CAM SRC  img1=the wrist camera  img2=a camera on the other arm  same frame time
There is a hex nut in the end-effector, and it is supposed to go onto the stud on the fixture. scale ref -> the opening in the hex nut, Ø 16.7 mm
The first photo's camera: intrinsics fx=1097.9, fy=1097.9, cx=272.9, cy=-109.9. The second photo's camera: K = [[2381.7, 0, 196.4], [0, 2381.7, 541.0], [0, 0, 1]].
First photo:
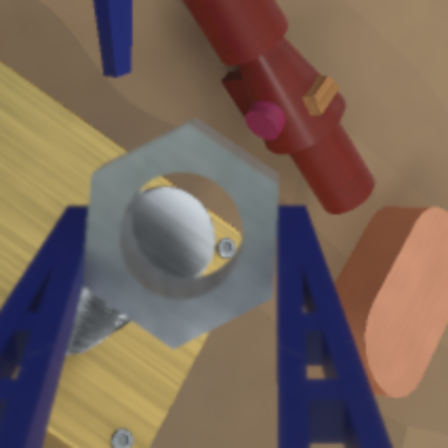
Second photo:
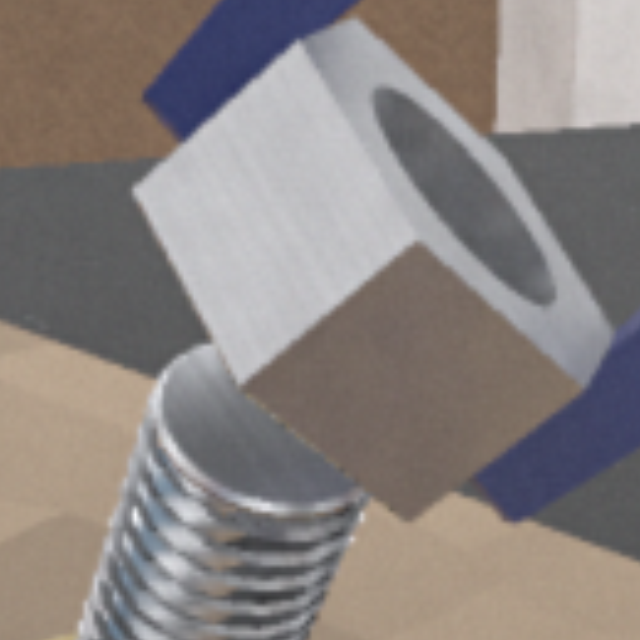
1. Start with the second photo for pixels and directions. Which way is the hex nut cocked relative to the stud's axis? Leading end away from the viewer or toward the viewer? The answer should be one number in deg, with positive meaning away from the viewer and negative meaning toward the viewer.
-20
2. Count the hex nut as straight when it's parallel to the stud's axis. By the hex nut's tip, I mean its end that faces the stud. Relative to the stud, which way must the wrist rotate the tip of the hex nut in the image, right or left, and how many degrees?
Right, 29 degrees
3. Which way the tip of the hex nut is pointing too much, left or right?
It points too much to the left.
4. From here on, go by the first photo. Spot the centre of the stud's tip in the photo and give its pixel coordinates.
[169, 234]
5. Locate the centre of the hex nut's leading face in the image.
[188, 219]
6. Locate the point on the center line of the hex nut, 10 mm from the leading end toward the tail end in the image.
[183, 230]
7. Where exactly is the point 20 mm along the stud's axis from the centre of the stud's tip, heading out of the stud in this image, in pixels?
[217, 197]
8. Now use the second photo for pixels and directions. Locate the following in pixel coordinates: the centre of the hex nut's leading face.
[298, 333]
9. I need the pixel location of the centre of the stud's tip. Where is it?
[270, 420]
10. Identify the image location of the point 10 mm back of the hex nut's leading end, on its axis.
[420, 232]
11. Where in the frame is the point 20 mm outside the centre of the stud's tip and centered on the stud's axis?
[356, 186]
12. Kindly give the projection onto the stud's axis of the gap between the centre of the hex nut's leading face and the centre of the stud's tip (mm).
8
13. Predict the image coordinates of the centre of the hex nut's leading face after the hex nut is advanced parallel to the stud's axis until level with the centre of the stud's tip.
[266, 421]
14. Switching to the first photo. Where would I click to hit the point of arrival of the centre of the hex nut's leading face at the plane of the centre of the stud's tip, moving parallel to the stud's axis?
[170, 233]
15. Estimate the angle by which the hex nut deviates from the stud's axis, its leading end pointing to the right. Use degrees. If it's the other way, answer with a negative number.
22
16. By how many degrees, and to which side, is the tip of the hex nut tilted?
22° to the right
